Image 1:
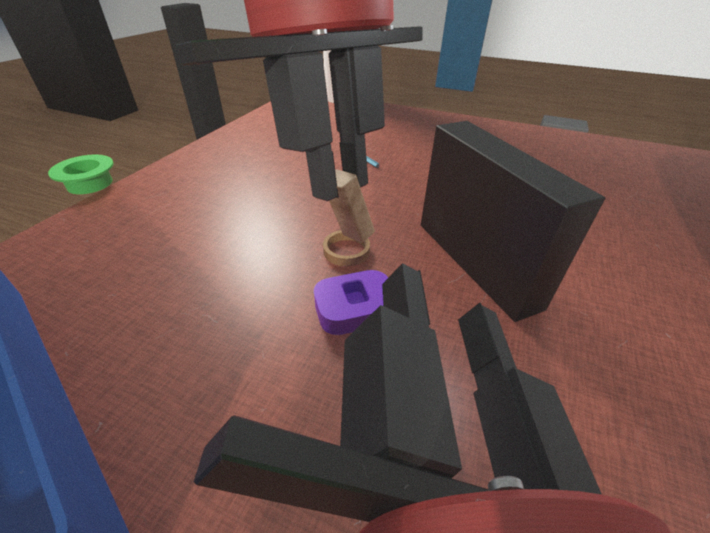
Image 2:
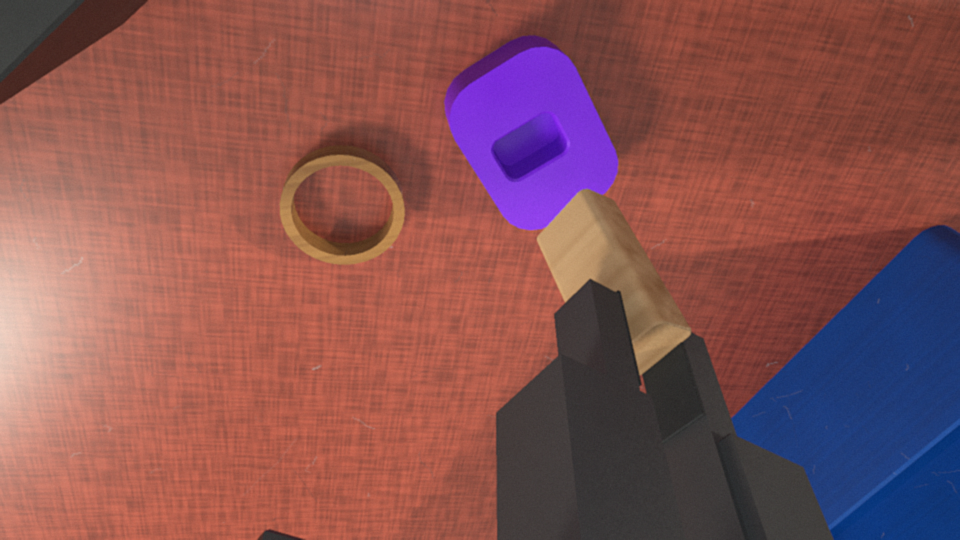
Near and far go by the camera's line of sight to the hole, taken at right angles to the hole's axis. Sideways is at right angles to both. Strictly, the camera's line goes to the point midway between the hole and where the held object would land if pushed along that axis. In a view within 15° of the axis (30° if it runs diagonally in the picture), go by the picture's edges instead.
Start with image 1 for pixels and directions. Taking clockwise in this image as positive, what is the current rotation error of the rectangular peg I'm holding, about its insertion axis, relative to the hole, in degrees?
-28°
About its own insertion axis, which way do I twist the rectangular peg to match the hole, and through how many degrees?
Clockwise, through 28 degrees.
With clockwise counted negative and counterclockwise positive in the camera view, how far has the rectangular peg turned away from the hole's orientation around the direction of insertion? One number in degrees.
+28°
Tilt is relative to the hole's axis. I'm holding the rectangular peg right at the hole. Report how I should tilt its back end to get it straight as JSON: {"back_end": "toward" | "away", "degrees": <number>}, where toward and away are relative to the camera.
{"back_end": "away", "degrees": 4}
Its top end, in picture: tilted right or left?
left
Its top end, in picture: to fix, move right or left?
right
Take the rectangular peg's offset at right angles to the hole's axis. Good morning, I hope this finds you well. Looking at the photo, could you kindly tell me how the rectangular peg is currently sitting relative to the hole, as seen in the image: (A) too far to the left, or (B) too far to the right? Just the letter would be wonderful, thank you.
B
